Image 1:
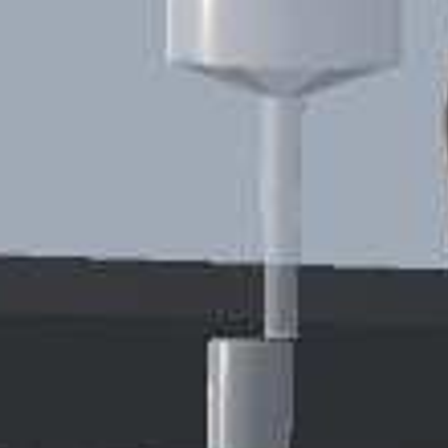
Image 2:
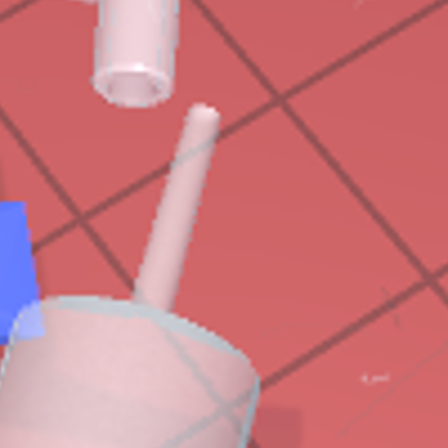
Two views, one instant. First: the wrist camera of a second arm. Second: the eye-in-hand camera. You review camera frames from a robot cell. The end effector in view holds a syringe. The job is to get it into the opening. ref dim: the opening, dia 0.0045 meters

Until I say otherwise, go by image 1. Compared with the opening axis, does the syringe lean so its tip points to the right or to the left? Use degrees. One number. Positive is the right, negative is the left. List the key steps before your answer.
Tip at (280, 335)
20 mm back along its center line: (282, 111)
If it were straight, that would be at (283, 112)
The difference has a component of 1.3 px to the left
At about 11.06 px/mm, that's 1.3 / 11.06 = 0.1 mm
Its tail end leans asin(0.1 / 20) = 0° that way
So: 0

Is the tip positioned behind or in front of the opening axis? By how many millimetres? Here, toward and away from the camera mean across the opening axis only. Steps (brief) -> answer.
Image 1: tip at (280, 335), opening at (250, 340)
Image 2: tip at (204, 114), opening at (132, 89)
Let g be the gap along the axis, d the offset away from image 1's camera, and s the offset to the right in image 1
s ≈ 2.6 mm
In image 1 it looks 0.4 mm out along the axis: 1.0 g + 0.01 d = 0.4
In image 2 it looks 6.5 mm across the axis (right is positive): 1.0 d - 0.02 s = 6.5
Solving: g = 0.3 mm, d = 6.6 mm
So: behind, 6.6 mm

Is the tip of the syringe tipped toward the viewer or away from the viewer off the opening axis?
away
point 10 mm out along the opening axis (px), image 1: (252, 222)
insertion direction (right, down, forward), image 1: [-0.02, 0.98, -0.20]
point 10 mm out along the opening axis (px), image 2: (124, 189)
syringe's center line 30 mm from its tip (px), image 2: (119, 419)
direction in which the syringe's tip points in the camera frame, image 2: [0.29, -0.84, 0.45]
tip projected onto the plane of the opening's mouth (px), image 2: (205, 110)
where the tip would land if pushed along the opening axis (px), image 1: (280, 340)
